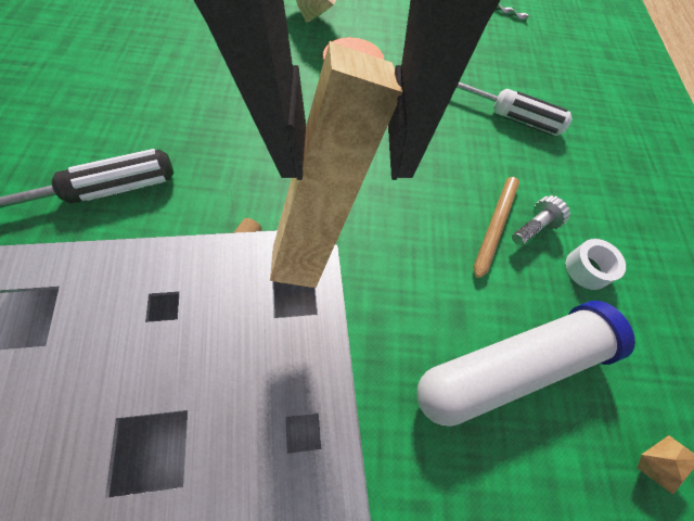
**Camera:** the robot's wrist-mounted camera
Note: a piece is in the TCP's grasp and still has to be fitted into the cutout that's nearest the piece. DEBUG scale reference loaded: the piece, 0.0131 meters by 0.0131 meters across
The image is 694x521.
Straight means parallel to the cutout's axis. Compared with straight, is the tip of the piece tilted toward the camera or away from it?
The tip is tilted 14.3° toward the camera.
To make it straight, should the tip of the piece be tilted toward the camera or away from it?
The tip should be tilted 14.3° away from the camera.
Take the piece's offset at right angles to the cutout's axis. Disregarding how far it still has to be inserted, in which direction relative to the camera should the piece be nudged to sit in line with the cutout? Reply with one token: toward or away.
away
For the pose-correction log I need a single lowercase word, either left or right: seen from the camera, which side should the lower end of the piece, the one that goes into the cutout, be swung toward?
right
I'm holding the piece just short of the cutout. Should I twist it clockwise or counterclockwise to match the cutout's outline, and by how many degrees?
Counterclockwise, 6.5 degrees.
